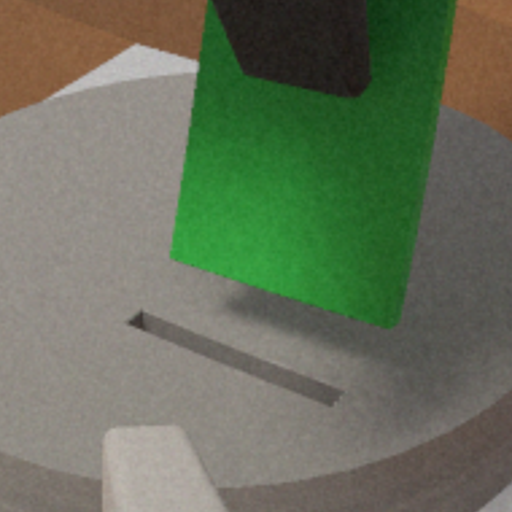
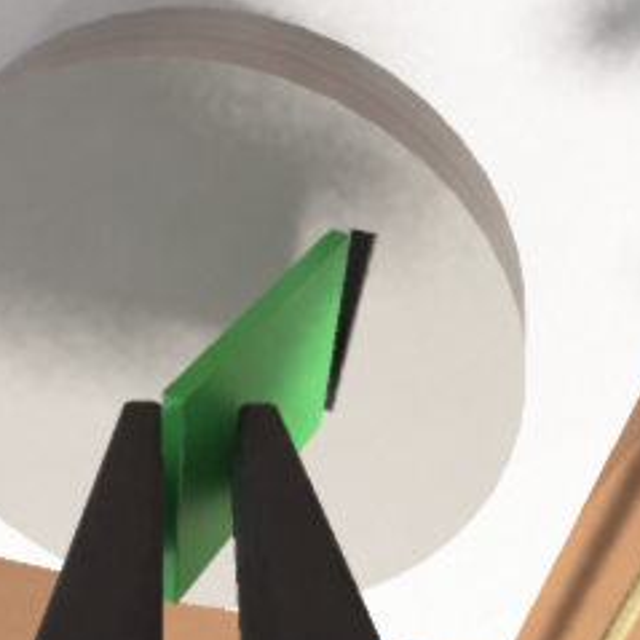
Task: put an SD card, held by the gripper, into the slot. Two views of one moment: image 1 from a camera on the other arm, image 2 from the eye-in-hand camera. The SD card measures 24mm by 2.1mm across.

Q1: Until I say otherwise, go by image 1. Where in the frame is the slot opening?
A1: (232, 355)

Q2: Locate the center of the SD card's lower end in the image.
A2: (280, 292)

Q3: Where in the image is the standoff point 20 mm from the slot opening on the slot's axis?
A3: (228, 187)

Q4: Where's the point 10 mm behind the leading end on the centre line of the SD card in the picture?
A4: (298, 193)

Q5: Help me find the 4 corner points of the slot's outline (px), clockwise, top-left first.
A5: (126, 322), (142, 309), (346, 389), (331, 405)

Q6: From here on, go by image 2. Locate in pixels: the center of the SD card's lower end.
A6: (326, 333)

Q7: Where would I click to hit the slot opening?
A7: (341, 327)

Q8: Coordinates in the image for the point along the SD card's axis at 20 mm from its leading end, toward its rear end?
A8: (235, 434)

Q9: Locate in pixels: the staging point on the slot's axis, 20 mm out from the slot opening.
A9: (318, 436)

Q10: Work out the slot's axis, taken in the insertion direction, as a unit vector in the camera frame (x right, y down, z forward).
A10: [0.18, -0.69, 0.71]

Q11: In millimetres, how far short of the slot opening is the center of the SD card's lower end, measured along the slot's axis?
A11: 8.8 mm

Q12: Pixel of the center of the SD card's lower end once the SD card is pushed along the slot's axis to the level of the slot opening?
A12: (336, 289)

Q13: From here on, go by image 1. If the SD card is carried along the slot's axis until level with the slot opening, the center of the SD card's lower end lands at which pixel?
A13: (280, 363)

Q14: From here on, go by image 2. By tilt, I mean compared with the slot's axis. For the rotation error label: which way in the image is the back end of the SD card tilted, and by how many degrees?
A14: Left, 18°

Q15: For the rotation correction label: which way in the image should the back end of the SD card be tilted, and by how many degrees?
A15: Right, 18°

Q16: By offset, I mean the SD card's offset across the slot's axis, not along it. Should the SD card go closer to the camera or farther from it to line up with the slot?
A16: Farther

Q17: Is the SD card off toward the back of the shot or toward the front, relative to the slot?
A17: Toward the front

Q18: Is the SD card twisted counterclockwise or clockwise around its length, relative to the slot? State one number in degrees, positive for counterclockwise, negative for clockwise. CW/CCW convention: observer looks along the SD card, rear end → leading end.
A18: 4

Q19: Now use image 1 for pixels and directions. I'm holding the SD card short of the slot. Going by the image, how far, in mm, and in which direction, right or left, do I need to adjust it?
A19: 4.7 mm, left
